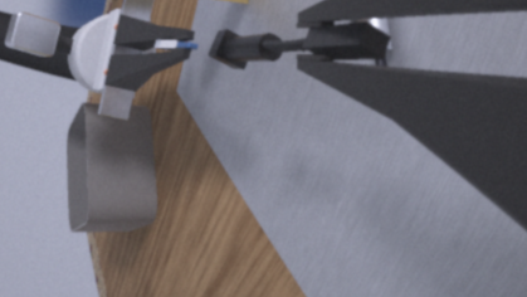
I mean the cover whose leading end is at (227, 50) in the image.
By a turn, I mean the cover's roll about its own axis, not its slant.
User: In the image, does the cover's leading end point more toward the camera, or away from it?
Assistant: away
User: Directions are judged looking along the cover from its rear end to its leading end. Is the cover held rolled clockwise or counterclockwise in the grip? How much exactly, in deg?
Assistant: 25.3 degrees clockwise
